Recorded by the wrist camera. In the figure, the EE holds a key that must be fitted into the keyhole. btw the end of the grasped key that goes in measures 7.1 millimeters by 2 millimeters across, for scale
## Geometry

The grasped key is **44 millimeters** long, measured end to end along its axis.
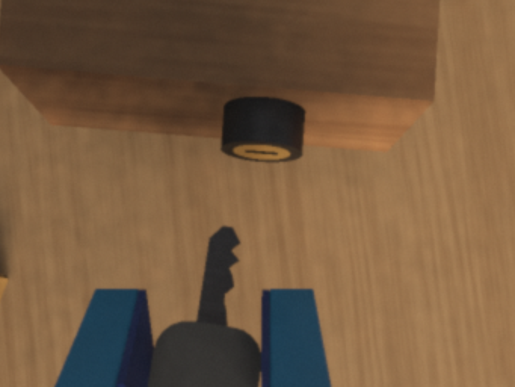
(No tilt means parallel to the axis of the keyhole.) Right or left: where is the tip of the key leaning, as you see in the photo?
right
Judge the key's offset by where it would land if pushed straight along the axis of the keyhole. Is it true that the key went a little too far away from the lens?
No
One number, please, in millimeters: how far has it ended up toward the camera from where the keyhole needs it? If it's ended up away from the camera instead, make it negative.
+7.4 mm
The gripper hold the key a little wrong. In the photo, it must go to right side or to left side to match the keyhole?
Right side
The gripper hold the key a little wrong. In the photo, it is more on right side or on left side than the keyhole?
Left side
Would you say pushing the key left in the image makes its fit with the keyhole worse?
Yes
